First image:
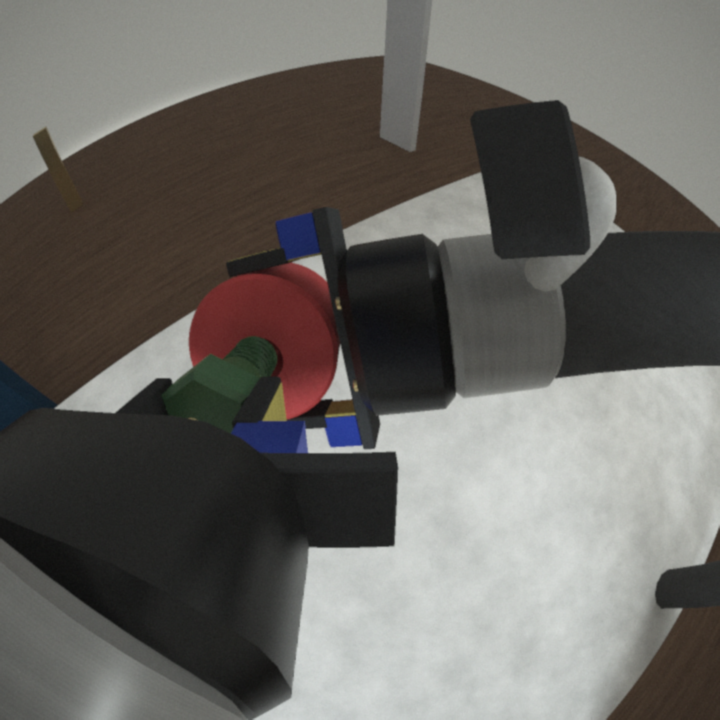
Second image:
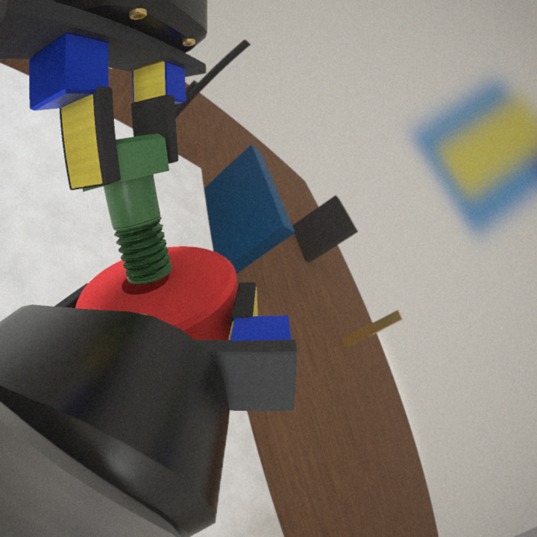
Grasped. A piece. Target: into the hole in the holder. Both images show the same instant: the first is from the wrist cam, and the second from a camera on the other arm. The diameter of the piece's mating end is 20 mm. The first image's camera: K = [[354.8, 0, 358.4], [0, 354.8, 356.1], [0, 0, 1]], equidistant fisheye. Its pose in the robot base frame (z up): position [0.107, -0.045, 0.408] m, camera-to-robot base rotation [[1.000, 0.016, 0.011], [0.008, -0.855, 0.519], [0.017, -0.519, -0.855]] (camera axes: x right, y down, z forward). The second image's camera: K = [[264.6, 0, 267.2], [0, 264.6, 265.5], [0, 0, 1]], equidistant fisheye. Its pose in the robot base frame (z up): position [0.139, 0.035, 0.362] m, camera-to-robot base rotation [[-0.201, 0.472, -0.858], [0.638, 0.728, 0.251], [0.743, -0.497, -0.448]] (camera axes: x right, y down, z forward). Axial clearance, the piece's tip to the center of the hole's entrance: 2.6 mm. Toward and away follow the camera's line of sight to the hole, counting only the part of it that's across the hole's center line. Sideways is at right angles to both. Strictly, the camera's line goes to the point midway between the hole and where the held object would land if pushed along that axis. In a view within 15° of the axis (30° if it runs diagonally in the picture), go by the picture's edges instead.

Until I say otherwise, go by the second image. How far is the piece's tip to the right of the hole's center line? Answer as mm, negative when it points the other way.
2.7
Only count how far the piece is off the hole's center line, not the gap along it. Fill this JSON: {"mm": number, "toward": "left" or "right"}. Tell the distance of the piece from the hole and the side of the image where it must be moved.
{"mm": 2.7, "toward": "left"}
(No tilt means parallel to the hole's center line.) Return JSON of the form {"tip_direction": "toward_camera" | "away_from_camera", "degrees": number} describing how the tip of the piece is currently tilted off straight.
{"tip_direction": "toward_camera", "degrees": 5}
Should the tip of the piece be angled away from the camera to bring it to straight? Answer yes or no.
yes
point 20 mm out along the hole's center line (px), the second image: (132, 235)
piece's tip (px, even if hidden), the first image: (256, 356)
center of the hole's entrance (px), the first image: (260, 360)
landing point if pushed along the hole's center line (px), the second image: (151, 279)
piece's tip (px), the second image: (150, 274)
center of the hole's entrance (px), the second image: (145, 280)
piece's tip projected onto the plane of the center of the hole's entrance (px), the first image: (257, 354)
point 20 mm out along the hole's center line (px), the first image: (247, 378)
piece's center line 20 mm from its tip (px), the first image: (240, 377)
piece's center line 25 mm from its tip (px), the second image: (134, 214)
